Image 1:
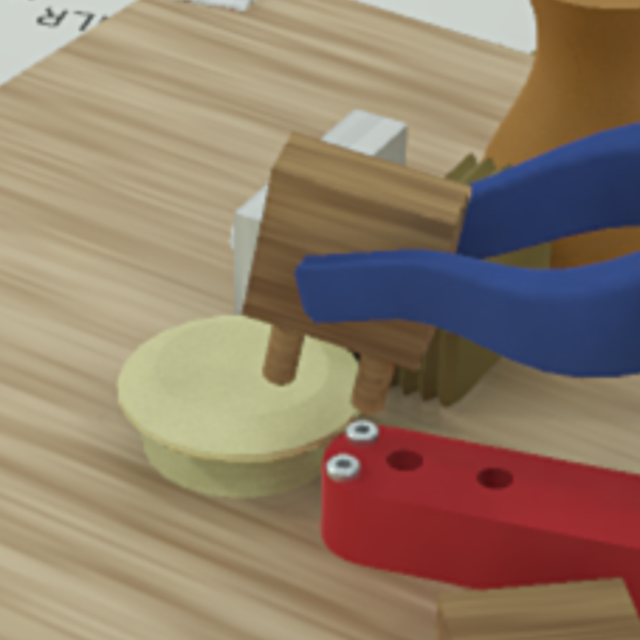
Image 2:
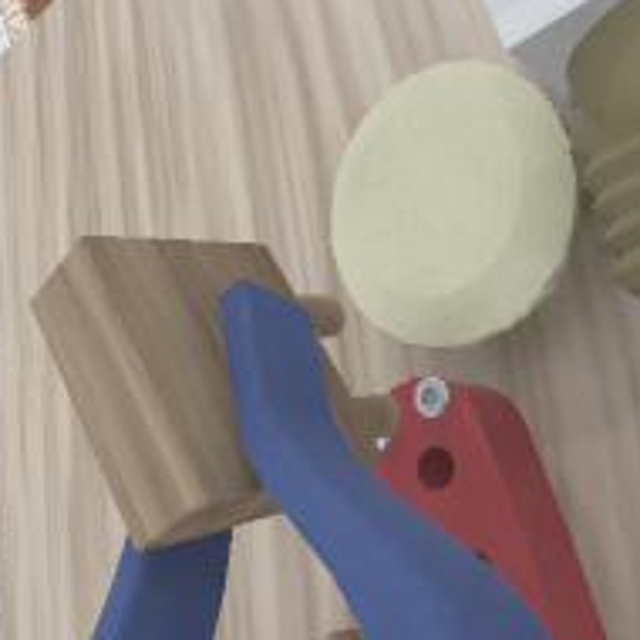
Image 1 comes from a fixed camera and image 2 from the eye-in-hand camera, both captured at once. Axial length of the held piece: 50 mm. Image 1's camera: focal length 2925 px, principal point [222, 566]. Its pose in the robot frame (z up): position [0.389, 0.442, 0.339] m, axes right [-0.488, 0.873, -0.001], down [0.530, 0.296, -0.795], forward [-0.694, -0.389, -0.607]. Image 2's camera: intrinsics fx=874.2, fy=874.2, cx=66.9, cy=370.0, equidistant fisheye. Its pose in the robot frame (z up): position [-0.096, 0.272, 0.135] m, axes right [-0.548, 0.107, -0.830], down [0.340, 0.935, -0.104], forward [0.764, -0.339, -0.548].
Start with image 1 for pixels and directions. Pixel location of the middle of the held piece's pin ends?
[322, 390]
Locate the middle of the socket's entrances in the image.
[449, 469]
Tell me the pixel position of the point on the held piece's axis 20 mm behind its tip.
[342, 307]
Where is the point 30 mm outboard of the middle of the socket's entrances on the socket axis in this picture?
[457, 336]
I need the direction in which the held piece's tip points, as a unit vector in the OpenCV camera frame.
[-0.16, 0.73, 0.67]
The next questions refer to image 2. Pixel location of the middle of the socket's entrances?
[454, 520]
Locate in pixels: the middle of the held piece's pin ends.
[357, 364]
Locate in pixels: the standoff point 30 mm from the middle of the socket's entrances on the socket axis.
[334, 525]
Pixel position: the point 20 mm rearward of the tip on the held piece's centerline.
[275, 373]
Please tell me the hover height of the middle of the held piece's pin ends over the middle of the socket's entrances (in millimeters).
11.9
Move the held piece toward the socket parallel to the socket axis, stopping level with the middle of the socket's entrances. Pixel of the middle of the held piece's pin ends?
[401, 372]
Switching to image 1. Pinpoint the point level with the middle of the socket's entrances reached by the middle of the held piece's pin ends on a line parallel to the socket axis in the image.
[321, 442]
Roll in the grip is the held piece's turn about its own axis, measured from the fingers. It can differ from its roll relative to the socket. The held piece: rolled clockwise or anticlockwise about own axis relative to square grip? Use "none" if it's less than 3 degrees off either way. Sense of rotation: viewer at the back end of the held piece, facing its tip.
none
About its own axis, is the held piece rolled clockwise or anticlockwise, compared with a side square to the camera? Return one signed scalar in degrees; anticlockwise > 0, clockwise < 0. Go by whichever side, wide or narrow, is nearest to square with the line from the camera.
-7.5
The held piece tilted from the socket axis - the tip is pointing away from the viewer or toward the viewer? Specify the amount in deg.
4.4 degrees away
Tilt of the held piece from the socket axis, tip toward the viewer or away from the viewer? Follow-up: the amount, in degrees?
4.4 degrees away
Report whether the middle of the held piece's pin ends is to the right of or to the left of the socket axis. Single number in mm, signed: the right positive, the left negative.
-24.7
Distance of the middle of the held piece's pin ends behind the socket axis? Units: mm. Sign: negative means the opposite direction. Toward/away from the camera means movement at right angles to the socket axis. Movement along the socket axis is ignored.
+7.3
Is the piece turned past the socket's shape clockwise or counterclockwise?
counterclockwise
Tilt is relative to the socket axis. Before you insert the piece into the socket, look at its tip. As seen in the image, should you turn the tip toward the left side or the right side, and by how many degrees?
The right side, 9.5 degrees
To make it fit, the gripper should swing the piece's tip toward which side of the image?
Right
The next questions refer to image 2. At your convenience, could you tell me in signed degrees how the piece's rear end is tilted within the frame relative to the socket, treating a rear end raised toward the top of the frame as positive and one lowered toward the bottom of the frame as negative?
-9.7°
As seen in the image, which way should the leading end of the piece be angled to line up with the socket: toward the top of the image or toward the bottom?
bottom
